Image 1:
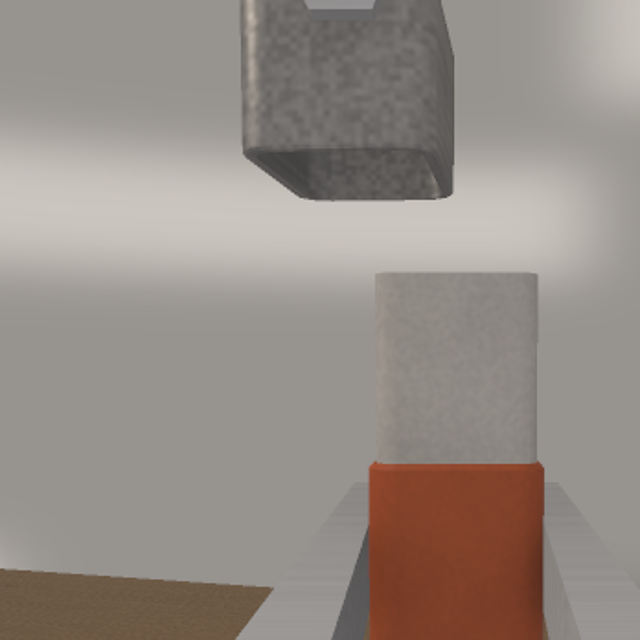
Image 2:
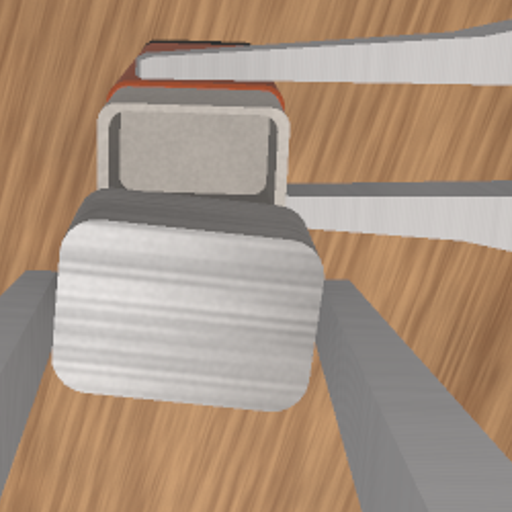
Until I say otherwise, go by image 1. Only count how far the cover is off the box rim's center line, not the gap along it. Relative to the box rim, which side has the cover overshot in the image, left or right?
Left
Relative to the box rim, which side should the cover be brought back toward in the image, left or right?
Right
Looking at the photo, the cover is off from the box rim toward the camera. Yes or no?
No
